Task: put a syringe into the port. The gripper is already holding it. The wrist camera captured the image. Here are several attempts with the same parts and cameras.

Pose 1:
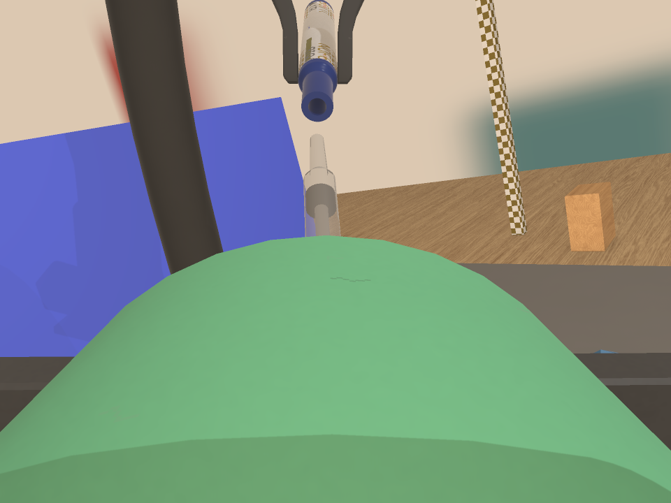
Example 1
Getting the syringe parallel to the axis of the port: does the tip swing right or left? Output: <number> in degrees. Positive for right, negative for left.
3.0

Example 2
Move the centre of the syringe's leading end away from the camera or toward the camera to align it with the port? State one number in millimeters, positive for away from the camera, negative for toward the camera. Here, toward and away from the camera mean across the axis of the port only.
-6.0
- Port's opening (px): x=317, y=106
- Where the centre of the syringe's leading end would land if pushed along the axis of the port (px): x=317, y=123

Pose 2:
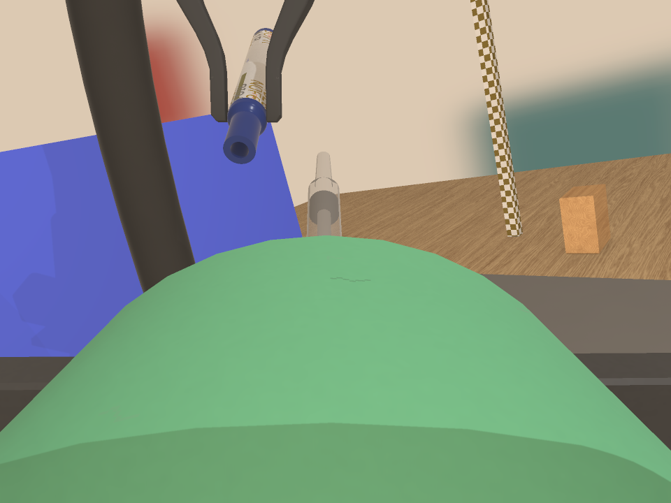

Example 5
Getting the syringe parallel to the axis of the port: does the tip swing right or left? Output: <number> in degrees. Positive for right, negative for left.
0.3
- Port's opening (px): x=239, y=150
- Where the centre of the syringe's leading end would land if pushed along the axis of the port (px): x=323, y=157

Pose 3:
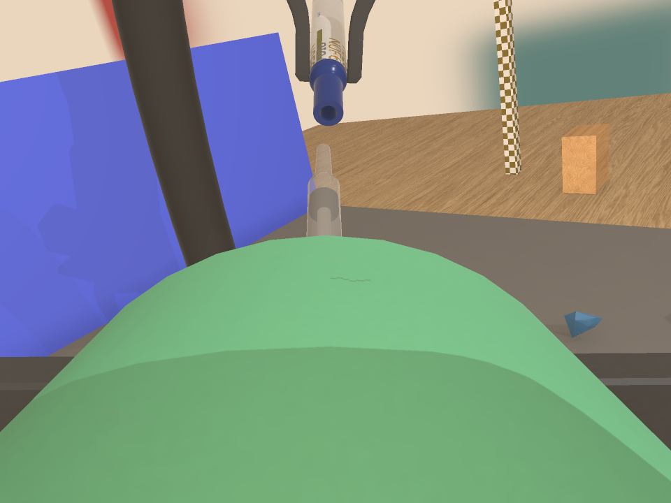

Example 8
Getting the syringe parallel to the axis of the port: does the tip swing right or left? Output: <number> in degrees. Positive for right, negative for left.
0.6

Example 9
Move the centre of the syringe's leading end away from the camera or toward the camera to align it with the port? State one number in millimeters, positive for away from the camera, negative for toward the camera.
-1.5
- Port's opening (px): x=328, y=113
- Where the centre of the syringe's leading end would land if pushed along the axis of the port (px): x=323, y=116

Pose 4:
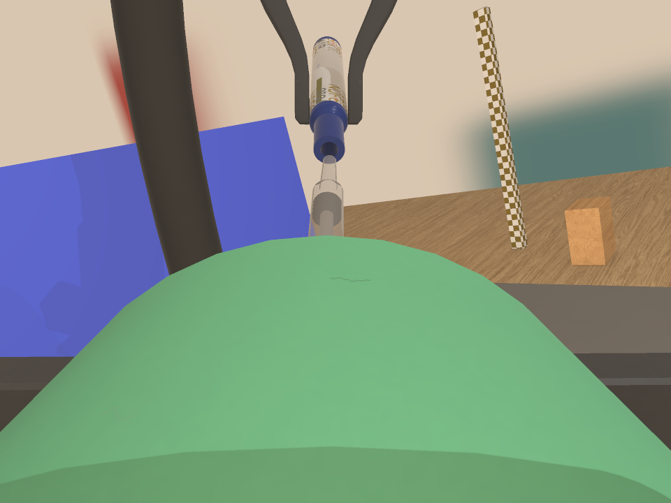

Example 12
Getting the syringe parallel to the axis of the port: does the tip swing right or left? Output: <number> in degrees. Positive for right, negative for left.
-2.0

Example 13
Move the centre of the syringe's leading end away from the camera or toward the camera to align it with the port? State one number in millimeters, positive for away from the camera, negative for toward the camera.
-2.4
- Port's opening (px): x=329, y=150
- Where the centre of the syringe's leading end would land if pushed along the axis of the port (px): x=329, y=156

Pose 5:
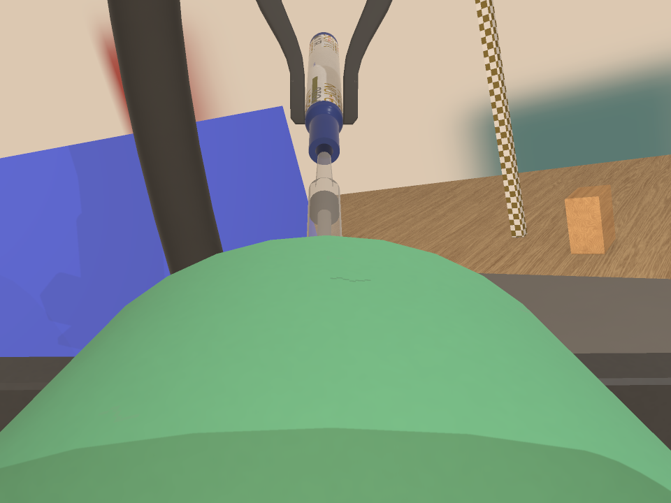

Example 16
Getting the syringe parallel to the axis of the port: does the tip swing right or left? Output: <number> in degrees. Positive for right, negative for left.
0.0

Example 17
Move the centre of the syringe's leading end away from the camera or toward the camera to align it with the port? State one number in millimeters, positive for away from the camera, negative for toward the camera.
0.0
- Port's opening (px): x=324, y=151
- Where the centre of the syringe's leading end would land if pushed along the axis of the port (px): x=324, y=151

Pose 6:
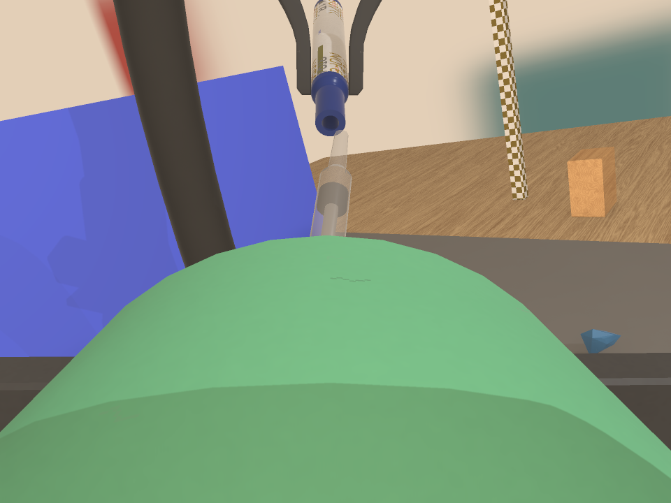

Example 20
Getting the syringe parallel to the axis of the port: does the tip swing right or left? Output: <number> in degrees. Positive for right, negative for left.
-6.7

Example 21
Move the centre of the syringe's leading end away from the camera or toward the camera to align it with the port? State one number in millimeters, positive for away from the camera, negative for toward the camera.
5.2
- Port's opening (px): x=330, y=123
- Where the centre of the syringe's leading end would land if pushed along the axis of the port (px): x=340, y=109

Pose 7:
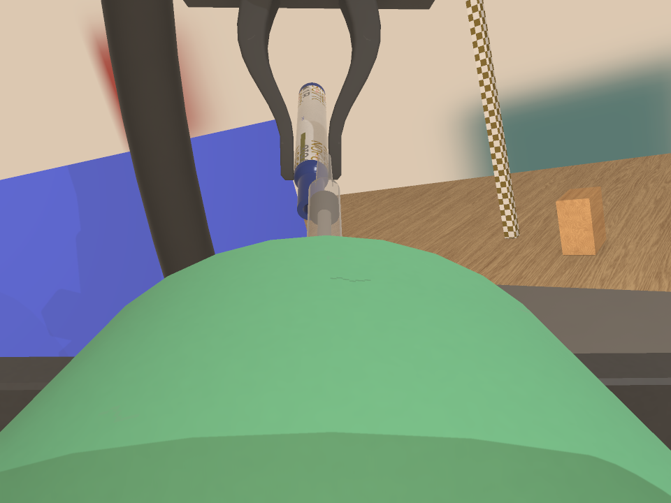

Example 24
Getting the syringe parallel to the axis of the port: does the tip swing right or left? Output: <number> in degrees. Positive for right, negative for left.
-0.8

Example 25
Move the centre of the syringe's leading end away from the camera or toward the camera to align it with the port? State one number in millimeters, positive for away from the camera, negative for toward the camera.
26.6
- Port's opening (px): x=311, y=209
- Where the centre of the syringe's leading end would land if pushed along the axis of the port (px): x=323, y=149

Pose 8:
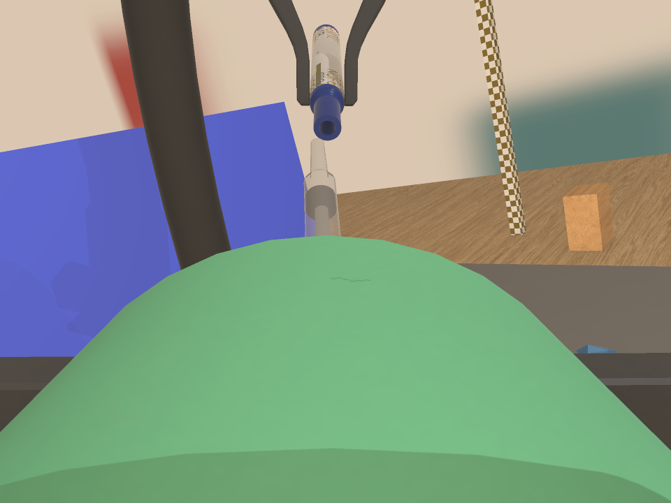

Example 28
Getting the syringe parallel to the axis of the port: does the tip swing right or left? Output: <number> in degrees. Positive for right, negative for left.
2.6

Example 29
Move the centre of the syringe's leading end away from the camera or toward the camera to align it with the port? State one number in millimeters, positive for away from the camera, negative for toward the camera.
8.6
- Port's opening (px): x=327, y=128
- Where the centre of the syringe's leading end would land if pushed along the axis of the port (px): x=318, y=107
